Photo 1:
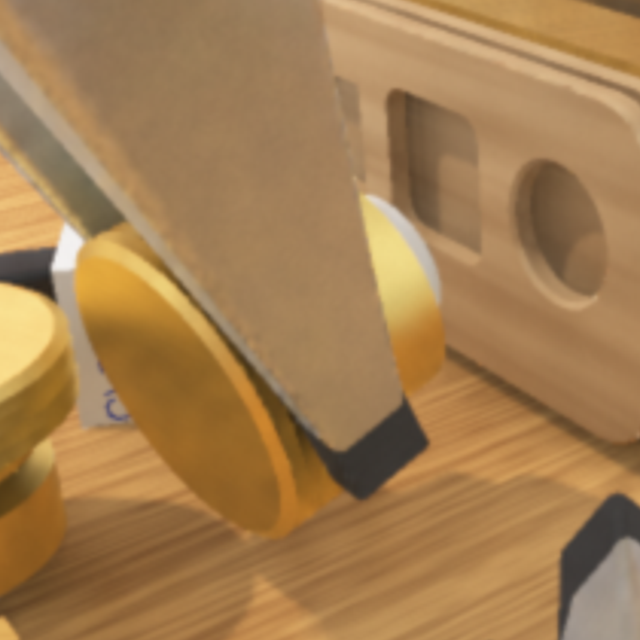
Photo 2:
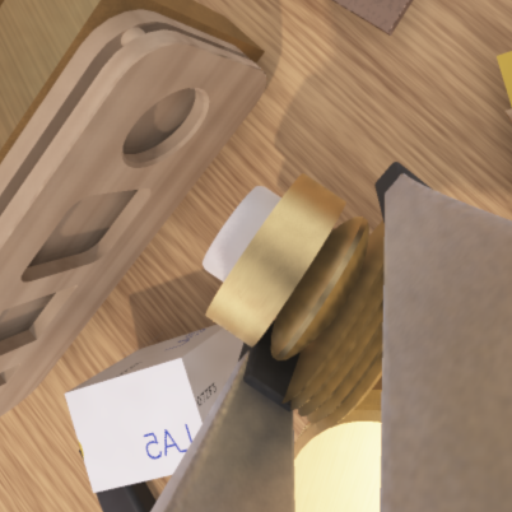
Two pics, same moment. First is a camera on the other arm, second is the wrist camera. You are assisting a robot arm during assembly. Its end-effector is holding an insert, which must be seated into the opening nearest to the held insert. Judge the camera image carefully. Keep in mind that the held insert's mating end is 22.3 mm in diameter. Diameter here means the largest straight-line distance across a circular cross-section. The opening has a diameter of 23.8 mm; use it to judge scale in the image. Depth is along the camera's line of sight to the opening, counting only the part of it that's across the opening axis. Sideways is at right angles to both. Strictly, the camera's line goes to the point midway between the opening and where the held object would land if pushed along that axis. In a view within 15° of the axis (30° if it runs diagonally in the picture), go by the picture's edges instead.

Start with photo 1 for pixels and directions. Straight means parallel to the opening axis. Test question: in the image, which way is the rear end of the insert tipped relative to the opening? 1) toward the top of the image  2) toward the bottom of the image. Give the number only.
2
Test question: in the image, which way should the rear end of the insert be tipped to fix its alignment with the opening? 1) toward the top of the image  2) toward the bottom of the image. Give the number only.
1
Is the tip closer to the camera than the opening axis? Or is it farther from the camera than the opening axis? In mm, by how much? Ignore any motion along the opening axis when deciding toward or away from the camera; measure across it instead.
farther, 2 mm
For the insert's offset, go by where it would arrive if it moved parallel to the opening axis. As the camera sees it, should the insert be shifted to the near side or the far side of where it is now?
the near side
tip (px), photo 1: (392, 256)
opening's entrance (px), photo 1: (556, 234)
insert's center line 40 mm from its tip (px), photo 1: (176, 397)
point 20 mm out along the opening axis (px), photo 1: (457, 268)
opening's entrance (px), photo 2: (168, 128)
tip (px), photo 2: (231, 224)
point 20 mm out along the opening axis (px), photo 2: (223, 183)
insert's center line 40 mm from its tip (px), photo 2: (378, 323)
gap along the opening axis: 29 mm
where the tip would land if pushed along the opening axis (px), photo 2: (149, 142)
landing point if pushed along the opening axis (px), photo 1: (539, 208)
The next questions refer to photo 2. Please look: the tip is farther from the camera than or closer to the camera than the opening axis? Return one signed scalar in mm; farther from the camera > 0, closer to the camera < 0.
-1
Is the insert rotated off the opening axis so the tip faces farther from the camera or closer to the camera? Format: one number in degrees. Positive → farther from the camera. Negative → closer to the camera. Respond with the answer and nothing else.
-8
